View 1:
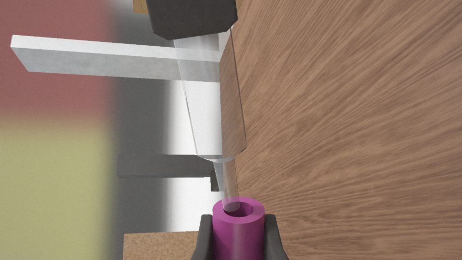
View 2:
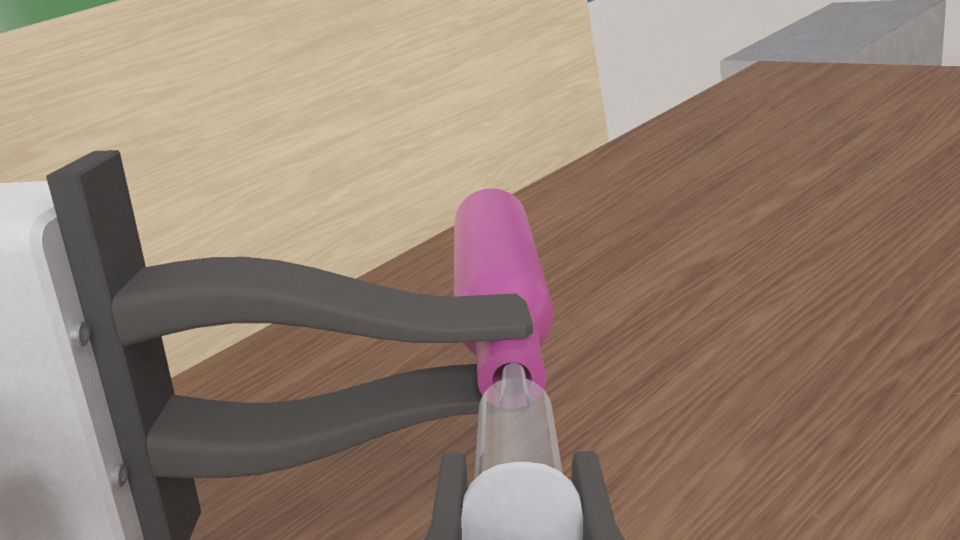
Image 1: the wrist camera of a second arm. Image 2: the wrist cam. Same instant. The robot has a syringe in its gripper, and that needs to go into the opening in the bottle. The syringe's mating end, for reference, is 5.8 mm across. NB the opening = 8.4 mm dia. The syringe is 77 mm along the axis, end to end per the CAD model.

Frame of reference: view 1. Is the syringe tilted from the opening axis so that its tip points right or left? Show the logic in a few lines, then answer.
Tip at (231, 206)
30 mm back along its center line: (214, 104)
If it were straight, that would be at (231, 101)
The difference has a component of 17.0 px left
At about 3.98 px/mm, that's 17.0 / 3.98 = 4.3 mm
Its tail end leans asin(4.3 / 30) = 8° that way, so its tip points right
So: right
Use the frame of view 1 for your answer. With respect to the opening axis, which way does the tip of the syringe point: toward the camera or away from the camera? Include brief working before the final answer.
Tip at (231, 206)
30 mm back along its center line: (214, 104)
If it were straight, that would be at (231, 101)
The difference has a component of 1.4 px toward the camera
At about 0.89 px/mm, that's 1.4 / 0.89 = 1.6 mm
Its tail end leans asin(1.6 / 30) = 3° that way, so its tip points away from the camera
So: away
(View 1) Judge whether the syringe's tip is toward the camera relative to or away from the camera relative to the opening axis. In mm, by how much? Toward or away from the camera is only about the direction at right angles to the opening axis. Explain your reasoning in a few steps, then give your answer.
View 1: tip at (231, 206), opening at (238, 209)
View 2: tip at (513, 373), opening at (512, 379)
Let g be the gap along the axis, d the offset away from view 1's camera, and s the offset to the right in view 1
s ≈ -1.9 mm
In view 1 it looks 0.6 mm out along the axis: 0.86 g + 0.51 d + 0.01 s = 0.6
In view 2 it looks 0.5 mm across the axis (right is positive): 0.99 d - 0.11 s = 0.5
Solving: g = 0.5 mm, d = 0.3 mm
So: away, 0.3 mm
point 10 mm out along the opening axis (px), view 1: (238, 176)
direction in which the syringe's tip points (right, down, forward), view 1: [0.14, 0.93, 0.34]
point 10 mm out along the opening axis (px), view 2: (515, 406)
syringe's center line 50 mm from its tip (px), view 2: (520, 510)
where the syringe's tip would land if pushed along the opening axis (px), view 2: (513, 371)
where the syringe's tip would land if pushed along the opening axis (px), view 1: (231, 208)
